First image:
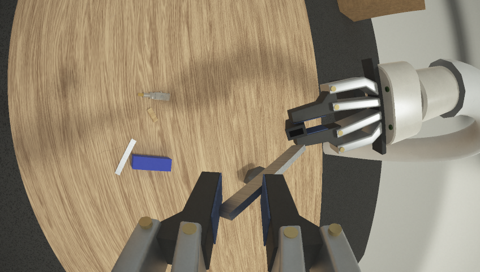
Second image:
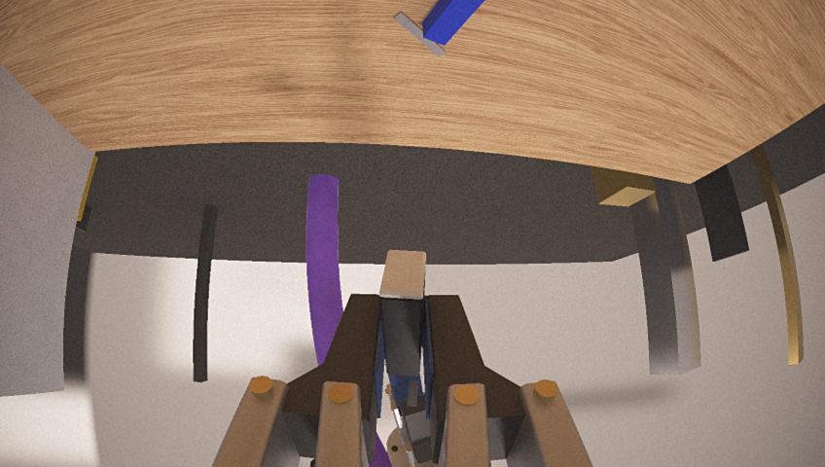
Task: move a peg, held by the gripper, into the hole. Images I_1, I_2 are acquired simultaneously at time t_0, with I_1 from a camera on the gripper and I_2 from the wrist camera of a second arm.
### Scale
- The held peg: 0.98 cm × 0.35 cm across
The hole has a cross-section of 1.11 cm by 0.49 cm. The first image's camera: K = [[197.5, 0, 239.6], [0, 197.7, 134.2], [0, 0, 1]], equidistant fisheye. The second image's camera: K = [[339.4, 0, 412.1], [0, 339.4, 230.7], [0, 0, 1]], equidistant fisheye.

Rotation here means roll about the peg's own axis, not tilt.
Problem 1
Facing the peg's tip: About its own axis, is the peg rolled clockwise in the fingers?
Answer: yes
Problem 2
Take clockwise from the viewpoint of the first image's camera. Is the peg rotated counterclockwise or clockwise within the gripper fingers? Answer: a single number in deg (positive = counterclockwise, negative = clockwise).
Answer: 27
